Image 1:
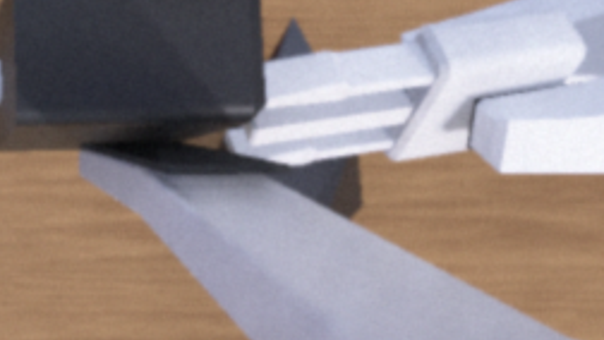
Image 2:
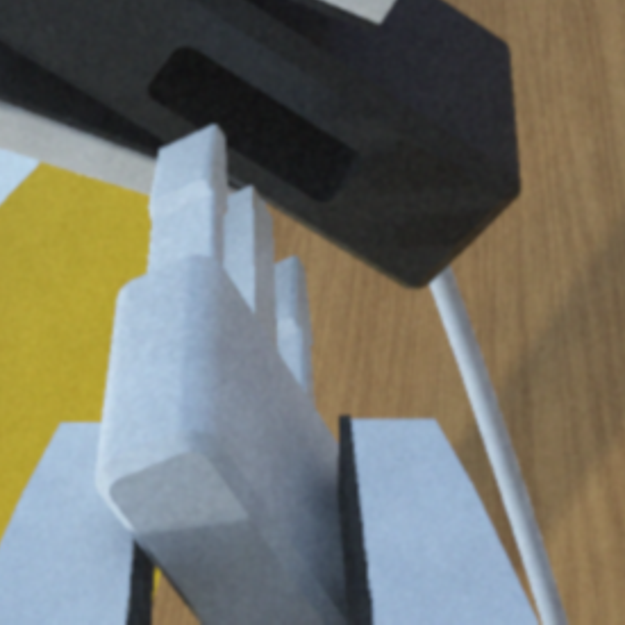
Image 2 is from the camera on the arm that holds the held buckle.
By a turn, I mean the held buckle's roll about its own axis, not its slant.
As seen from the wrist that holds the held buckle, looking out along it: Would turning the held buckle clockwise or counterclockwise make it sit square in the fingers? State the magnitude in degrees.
27° clockwise
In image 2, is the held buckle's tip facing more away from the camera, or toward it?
Away
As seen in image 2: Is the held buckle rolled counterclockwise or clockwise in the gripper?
Counterclockwise
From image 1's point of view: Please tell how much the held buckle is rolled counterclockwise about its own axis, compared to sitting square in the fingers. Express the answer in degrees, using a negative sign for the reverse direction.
-27
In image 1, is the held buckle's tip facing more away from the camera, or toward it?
Toward
